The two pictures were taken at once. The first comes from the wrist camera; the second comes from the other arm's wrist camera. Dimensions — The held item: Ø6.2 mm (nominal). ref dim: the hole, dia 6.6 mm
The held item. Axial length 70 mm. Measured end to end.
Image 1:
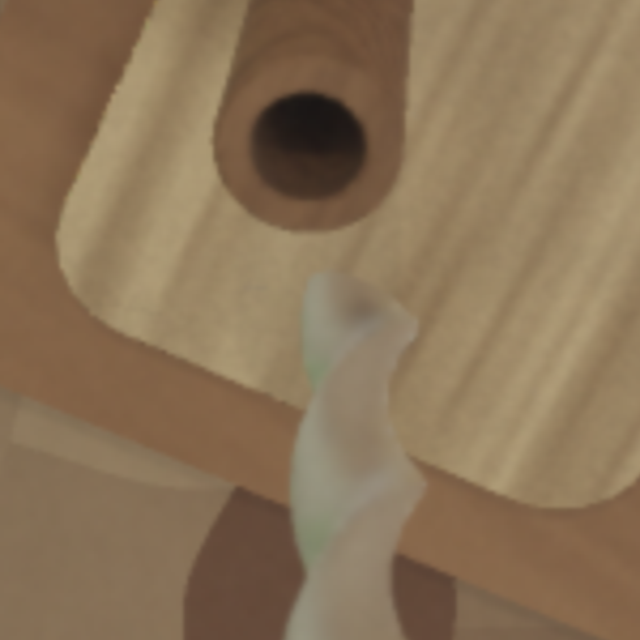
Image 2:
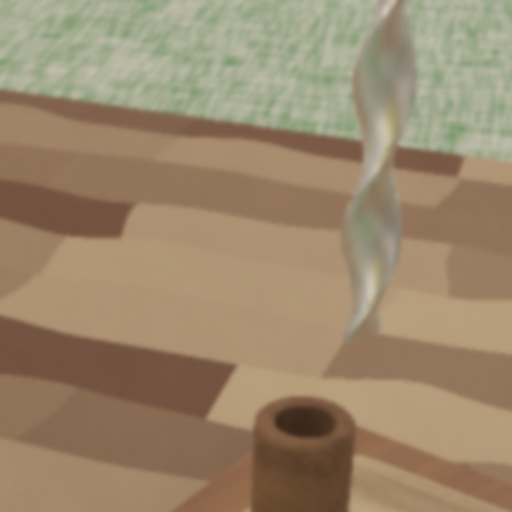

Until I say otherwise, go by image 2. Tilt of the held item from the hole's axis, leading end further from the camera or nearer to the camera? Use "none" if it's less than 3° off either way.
none
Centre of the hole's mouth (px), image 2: (305, 420)
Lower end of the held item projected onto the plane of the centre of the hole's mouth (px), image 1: (367, 230)
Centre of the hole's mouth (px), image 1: (307, 148)
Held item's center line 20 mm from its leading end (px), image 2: (378, 145)
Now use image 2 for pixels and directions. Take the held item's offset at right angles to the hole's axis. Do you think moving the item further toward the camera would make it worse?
No
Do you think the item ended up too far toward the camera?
No
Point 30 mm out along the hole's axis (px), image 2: (322, 150)
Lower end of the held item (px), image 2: (362, 332)
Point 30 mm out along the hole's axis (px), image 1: (261, 414)
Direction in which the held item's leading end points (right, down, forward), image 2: [-0.04, 0.85, 0.52]
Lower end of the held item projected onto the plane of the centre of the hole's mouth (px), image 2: (355, 409)
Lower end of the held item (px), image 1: (359, 304)
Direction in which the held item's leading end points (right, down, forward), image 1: [-0.01, -0.36, 0.93]
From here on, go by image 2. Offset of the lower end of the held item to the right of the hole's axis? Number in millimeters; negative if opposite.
5
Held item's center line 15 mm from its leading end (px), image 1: (358, 449)
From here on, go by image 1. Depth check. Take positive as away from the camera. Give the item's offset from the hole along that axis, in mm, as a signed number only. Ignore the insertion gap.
+5
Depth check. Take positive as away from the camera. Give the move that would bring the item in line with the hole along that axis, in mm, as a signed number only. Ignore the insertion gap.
-5
